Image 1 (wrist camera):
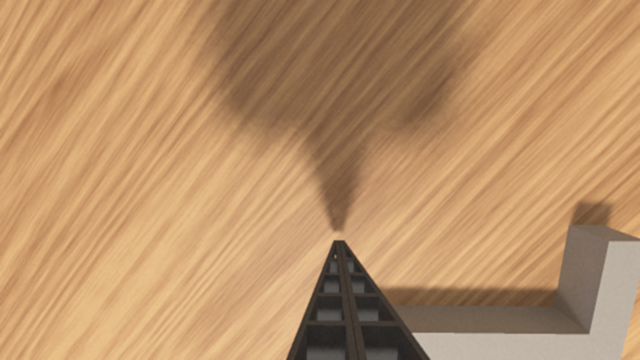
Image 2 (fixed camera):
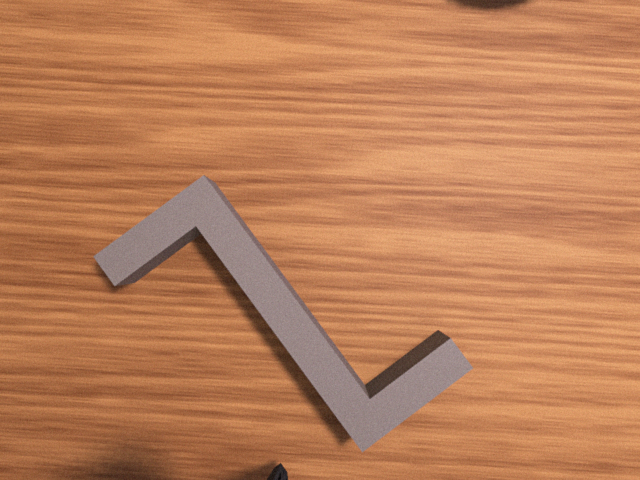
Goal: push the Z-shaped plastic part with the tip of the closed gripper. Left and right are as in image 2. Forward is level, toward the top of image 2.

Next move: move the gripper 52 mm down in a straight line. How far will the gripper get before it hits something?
About 10 mm
